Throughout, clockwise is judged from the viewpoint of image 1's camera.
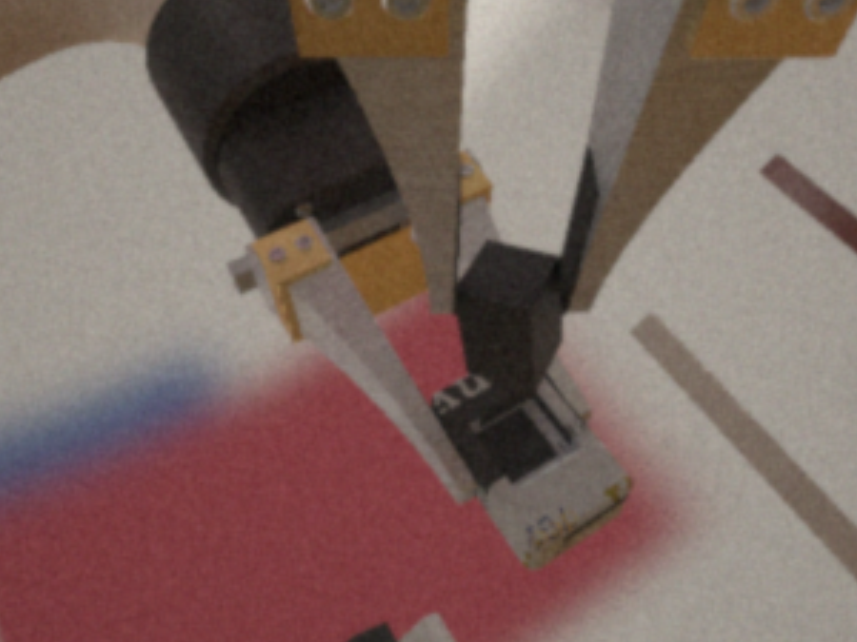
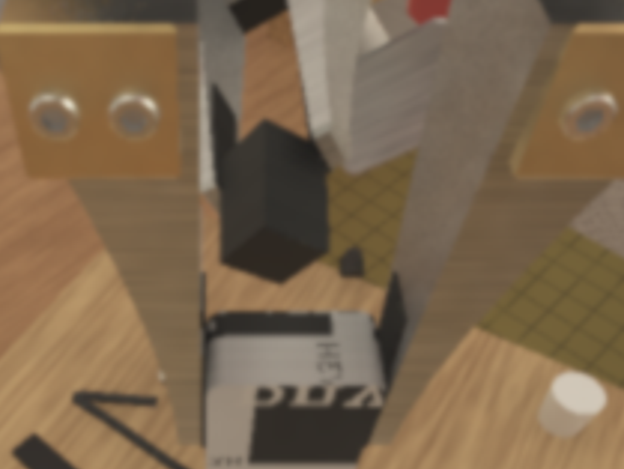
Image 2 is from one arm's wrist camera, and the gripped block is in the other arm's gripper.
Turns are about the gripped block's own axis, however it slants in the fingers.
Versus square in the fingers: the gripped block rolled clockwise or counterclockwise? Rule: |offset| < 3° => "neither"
clockwise
